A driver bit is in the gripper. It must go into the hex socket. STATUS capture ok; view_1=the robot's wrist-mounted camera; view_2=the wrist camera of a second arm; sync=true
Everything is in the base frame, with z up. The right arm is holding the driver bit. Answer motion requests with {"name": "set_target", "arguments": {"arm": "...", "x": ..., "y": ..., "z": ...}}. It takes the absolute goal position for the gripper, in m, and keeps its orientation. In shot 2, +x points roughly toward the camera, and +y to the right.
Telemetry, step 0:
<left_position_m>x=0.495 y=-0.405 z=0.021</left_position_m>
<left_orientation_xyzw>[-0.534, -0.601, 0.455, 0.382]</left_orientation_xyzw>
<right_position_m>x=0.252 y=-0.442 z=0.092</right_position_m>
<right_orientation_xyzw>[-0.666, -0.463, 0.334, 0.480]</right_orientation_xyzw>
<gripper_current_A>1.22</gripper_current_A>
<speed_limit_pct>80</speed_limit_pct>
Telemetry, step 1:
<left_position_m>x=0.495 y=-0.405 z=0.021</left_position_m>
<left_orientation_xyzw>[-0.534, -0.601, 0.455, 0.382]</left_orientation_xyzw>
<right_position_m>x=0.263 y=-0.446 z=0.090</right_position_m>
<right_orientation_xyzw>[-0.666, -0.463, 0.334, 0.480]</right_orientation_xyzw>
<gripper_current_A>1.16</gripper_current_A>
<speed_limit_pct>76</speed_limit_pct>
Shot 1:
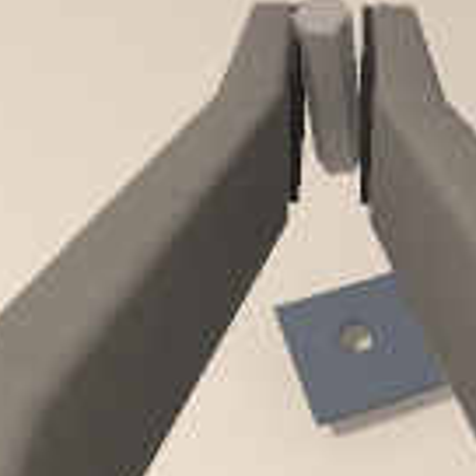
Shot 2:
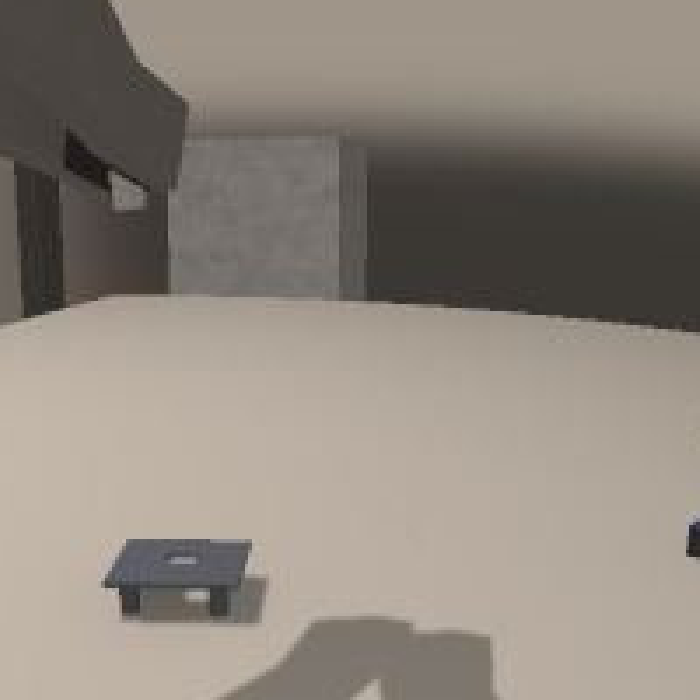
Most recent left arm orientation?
[-0.534, -0.601, 0.455, 0.382]
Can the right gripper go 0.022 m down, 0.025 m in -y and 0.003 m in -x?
{"name": "set_target", "arguments": {"arm": "right", "x": 0.260, "y": -0.471, "z": 0.068}}
